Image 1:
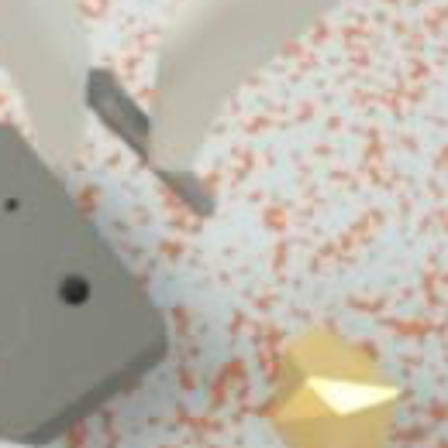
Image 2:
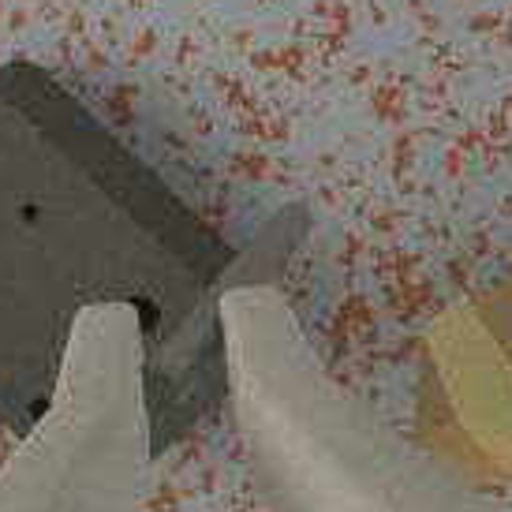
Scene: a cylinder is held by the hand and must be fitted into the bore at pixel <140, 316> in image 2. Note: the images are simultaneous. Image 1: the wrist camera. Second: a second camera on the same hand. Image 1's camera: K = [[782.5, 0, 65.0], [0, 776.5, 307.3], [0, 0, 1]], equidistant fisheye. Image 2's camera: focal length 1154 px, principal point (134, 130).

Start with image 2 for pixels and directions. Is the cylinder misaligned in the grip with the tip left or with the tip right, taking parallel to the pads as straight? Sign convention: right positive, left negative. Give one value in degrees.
24.5
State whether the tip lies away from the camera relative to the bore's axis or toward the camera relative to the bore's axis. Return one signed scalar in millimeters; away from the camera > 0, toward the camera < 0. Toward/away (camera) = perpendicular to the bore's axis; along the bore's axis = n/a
-29
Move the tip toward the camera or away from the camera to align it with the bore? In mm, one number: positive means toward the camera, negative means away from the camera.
-29
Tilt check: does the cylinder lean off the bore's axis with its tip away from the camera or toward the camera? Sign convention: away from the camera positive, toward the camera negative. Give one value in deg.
-5.4
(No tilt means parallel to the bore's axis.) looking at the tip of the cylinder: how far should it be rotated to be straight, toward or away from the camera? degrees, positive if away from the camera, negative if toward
+5.4°
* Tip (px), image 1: (203, 204)
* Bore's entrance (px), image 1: (75, 290)
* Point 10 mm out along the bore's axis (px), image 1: (67, 280)
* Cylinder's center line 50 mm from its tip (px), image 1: (126, 118)
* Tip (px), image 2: (293, 220)
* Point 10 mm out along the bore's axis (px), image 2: (133, 338)
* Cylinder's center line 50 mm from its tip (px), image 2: (193, 344)
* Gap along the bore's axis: 9 mm
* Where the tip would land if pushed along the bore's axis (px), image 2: (294, 204)
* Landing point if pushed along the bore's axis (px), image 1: (203, 216)
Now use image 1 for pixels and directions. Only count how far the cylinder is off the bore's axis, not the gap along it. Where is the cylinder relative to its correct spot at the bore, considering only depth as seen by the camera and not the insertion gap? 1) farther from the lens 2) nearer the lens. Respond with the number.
1
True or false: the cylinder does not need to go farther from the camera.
True
